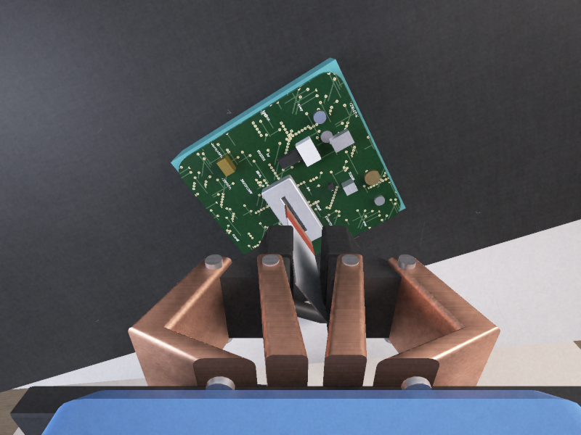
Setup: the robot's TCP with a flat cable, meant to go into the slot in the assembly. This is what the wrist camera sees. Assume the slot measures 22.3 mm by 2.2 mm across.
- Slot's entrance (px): [294, 215]
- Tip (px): [298, 224]
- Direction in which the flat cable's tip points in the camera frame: [-0.09, -0.48, 0.87]
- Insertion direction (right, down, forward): [-0.03, -0.47, 0.88]
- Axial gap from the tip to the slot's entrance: 26.3 mm
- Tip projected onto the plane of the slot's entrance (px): [296, 196]

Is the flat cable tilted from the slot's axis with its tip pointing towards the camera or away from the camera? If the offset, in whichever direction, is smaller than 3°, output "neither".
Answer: neither

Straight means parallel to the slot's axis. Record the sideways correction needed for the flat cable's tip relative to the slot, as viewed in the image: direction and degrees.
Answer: Right, 4°

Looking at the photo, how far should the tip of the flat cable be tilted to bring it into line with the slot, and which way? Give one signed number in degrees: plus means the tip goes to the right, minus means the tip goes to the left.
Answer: 4°

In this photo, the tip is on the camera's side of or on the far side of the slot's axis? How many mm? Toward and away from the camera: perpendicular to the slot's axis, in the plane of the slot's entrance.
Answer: 10.1 mm to the camera's side

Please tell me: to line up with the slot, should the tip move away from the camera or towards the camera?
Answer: Away

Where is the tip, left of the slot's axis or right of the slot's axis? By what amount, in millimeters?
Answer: 1.5 mm right

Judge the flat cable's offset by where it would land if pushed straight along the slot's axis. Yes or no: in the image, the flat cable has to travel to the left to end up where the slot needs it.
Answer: Yes

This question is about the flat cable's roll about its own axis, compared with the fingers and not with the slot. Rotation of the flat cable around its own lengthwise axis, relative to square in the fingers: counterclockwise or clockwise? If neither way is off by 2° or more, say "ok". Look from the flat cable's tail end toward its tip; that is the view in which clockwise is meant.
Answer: Counterclockwise
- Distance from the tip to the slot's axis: 10.2 mm
